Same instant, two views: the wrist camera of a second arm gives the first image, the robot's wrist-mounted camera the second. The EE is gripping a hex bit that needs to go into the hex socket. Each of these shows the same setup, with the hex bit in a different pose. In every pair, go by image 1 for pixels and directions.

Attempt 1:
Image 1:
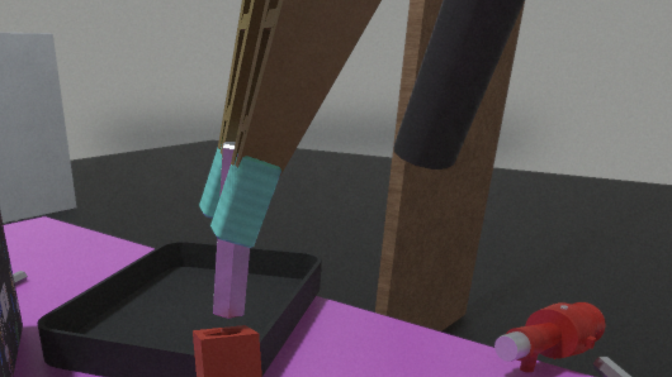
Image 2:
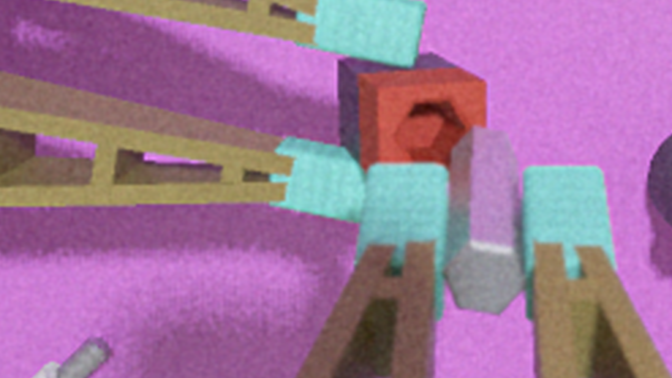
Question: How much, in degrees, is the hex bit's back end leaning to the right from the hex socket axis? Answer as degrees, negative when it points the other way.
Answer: 7.9
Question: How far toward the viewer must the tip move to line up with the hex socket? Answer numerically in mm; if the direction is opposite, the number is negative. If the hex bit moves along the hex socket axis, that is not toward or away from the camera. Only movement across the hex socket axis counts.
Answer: 5.5
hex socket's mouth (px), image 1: [224, 332]

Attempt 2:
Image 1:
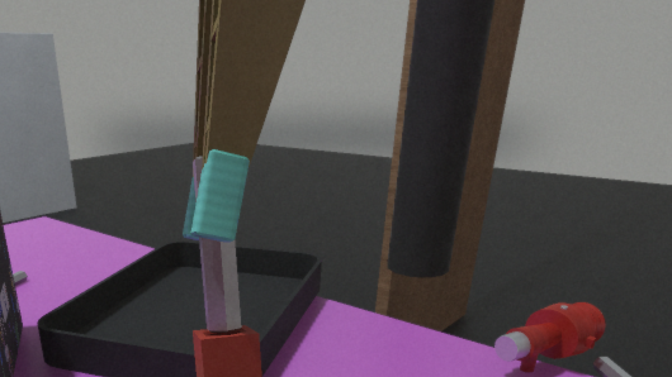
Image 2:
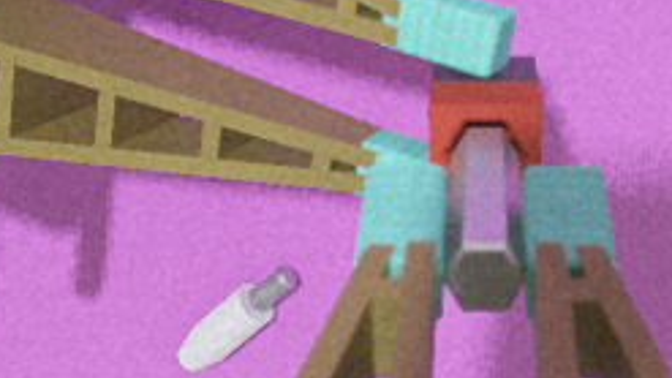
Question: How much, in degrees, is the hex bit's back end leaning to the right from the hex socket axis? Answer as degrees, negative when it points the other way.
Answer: 0.0
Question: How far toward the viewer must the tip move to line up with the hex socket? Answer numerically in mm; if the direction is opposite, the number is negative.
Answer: 0.0
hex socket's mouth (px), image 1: [224, 332]
